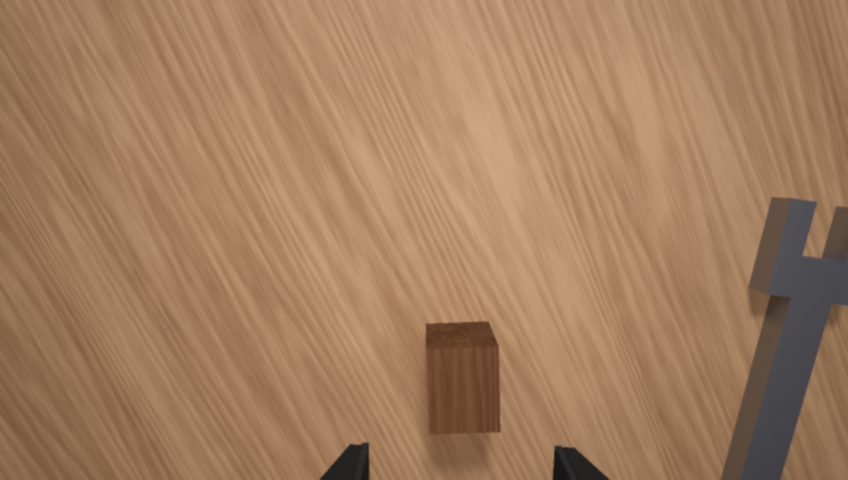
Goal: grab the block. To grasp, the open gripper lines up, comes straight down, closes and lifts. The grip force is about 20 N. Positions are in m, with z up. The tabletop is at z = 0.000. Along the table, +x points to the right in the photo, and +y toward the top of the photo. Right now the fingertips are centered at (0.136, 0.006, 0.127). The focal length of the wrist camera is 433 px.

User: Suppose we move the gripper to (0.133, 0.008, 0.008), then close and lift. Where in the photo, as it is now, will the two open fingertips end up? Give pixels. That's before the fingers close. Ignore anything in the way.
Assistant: (393, 319) and (485, 320)

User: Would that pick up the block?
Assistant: No

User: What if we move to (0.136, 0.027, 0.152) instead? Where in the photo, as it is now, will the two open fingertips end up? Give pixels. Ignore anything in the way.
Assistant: (352, 454) and (589, 457)

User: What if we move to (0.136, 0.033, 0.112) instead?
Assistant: (374, 352) and (542, 354)

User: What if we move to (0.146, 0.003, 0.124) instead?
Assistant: (405, 471) and (583, 474)

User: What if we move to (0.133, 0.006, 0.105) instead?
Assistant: (370, 423) and (525, 425)
